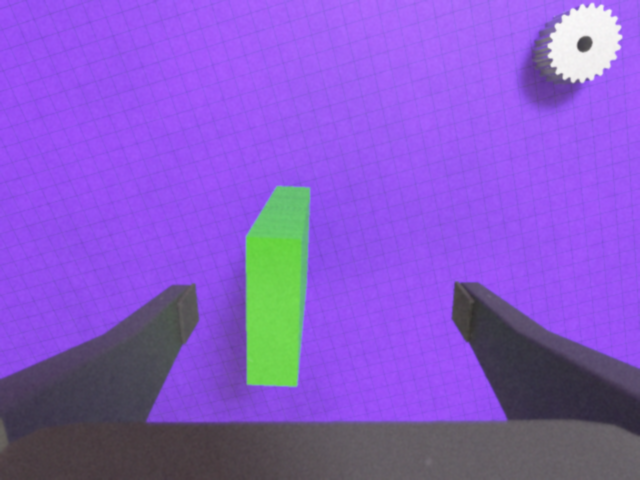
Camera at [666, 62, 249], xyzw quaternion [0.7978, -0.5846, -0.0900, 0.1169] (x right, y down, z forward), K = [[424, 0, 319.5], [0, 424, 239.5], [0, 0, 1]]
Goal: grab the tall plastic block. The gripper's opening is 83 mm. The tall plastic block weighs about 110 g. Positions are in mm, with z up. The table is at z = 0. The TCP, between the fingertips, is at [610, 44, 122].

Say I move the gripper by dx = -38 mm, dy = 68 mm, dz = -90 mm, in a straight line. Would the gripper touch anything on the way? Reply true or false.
true
